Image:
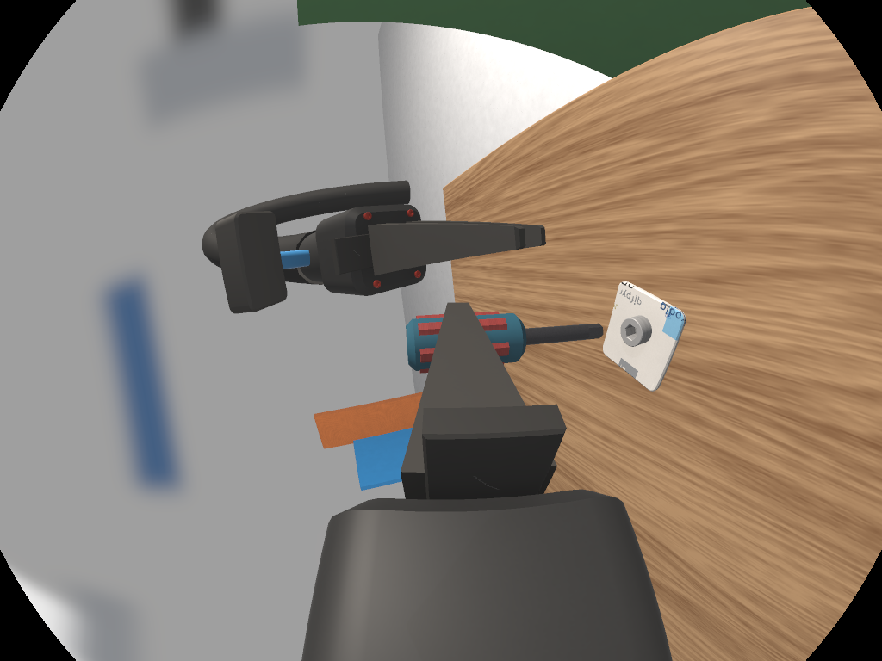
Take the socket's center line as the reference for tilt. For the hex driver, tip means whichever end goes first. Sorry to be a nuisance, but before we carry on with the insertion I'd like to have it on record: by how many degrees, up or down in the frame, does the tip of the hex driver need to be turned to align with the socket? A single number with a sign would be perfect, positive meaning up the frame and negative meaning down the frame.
+7.8°
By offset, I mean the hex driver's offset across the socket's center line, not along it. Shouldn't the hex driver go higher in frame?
No
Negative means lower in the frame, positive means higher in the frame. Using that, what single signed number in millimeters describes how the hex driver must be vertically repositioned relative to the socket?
-5.7 mm
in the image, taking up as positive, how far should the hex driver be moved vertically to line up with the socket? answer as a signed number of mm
-5.7 mm
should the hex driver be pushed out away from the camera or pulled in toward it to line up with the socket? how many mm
pulled in toward the camera, 5.1 mm
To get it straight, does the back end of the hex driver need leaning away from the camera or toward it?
Toward the camera
